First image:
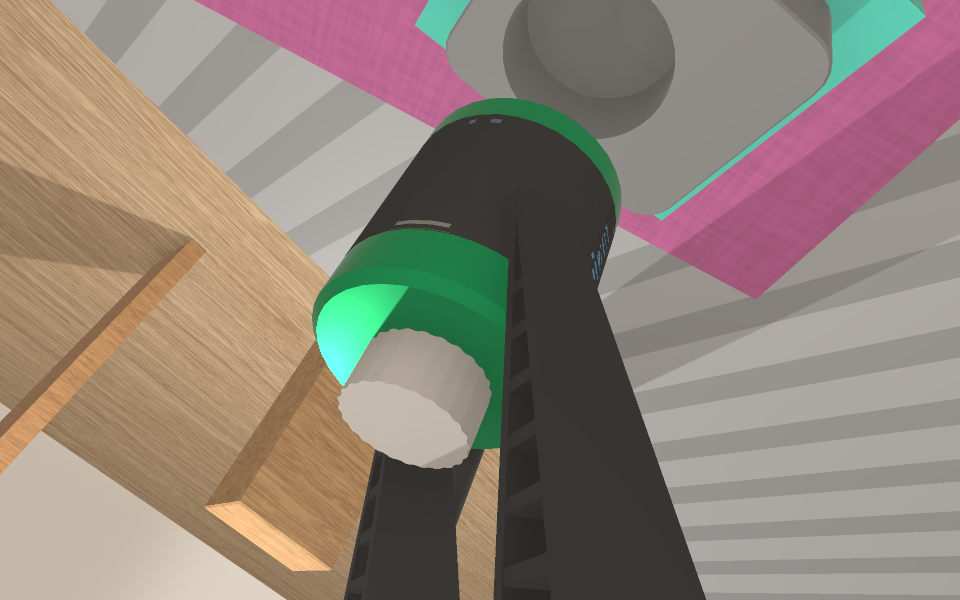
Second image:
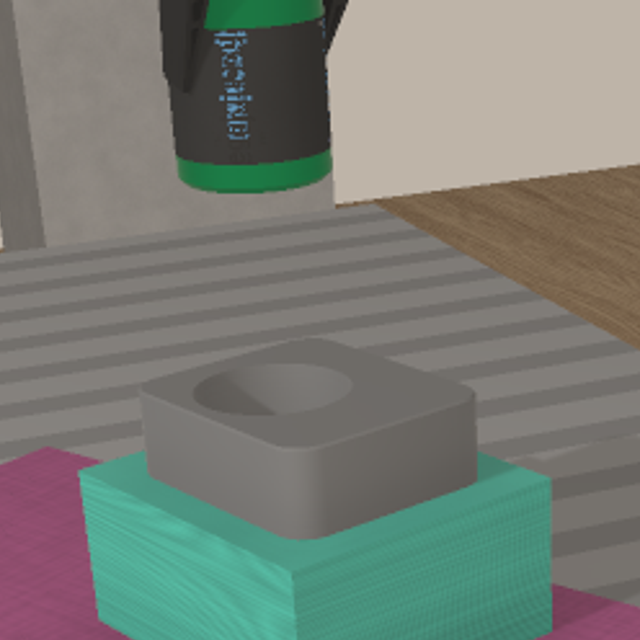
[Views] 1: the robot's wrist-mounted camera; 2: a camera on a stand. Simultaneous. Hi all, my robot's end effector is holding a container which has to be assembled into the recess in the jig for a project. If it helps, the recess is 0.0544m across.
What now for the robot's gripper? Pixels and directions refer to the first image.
It's lined up and straight, so slide it straight in.
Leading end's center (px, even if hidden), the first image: (520, 187)
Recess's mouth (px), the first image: (585, 62)
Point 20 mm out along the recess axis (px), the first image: (570, 93)
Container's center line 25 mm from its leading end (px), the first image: (488, 253)
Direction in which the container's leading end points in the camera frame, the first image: [0.32, -0.69, 0.65]
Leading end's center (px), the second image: (256, 177)
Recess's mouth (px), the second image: (272, 388)
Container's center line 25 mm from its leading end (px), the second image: (249, 95)
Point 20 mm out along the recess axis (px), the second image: (267, 330)
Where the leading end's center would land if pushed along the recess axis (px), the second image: (272, 387)
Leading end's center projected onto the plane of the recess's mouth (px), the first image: (584, 58)
